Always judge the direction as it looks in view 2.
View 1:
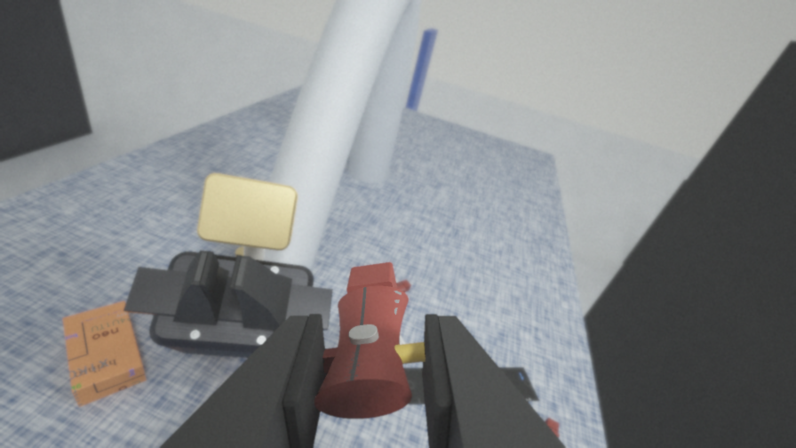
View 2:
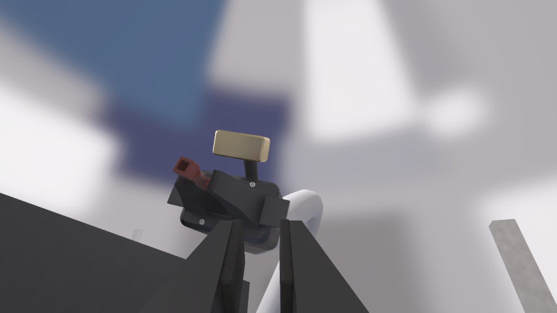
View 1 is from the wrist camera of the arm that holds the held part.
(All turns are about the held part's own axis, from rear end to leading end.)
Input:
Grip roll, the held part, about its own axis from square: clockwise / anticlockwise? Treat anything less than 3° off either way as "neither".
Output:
clockwise
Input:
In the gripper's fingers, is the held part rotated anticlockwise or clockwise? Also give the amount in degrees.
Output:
clockwise, 9.8°
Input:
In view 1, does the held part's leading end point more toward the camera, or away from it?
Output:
away
